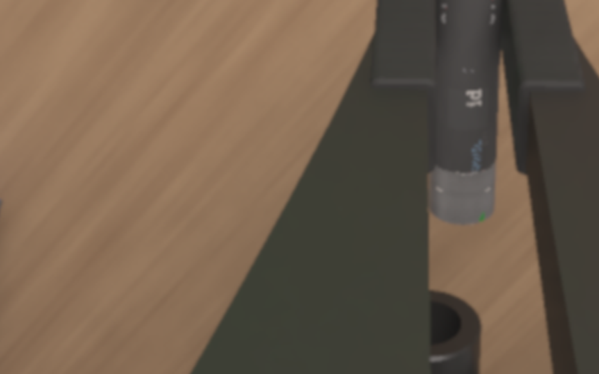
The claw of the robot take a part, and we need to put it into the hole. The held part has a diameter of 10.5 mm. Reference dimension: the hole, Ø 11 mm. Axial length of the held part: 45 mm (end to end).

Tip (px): (461, 208)
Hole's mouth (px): (427, 322)
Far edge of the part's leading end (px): (461, 191)
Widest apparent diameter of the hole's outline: 68 px
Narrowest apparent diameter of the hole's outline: 44 px
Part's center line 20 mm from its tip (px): (464, 93)
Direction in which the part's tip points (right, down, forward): [-0.02, 0.96, 0.29]
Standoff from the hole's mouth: 19.3 mm
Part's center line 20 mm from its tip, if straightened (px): (464, 95)
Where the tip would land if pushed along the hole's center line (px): (458, 311)

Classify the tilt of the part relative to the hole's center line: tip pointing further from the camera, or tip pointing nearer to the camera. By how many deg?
1 degree nearer

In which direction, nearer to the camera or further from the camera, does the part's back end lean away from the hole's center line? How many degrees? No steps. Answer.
1 degree further

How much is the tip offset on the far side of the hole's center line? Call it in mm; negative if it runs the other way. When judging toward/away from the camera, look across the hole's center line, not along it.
+3.1
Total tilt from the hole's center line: 1 degree
